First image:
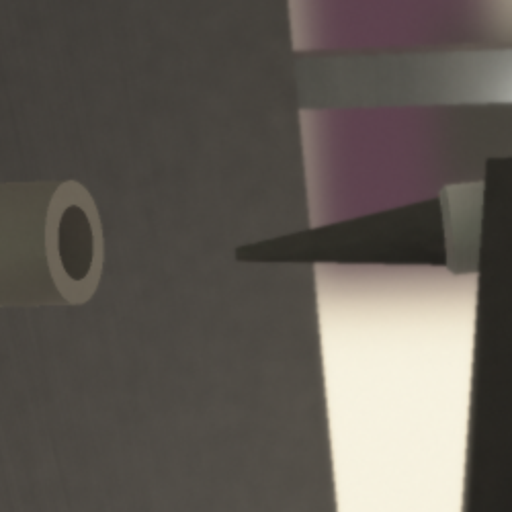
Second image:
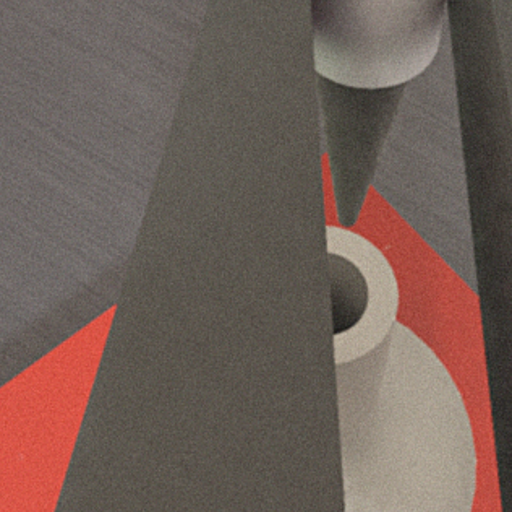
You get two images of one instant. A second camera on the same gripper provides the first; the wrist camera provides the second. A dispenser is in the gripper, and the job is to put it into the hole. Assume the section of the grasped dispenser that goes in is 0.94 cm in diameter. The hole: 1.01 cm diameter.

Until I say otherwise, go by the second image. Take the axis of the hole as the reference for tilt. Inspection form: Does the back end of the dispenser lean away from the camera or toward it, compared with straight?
The back end leans 6.3° away from the camera.
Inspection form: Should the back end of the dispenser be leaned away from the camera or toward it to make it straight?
The back end should be leaned 6.3° toward the camera.
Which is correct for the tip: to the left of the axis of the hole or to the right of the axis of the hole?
right
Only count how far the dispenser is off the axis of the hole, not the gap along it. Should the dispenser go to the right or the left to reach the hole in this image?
The left
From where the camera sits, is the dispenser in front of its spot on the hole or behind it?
in front
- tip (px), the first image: (236, 254)
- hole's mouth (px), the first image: (76, 242)
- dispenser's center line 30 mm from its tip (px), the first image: (459, 229)
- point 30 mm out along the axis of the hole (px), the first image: (298, 235)
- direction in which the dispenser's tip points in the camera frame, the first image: [-0.99, 0.11, -0.03]
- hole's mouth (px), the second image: (323, 293)
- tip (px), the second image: (347, 219)
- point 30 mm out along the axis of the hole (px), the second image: (335, 163)
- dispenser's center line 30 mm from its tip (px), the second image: (367, 20)
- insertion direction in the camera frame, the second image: [0.04, 0.55, 0.83]
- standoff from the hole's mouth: 21.6 mm
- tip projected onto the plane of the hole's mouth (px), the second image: (337, 307)
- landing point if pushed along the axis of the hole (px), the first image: (77, 259)
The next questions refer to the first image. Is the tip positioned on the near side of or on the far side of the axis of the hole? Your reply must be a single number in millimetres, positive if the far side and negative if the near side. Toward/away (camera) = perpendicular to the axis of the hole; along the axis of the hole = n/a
+0.2
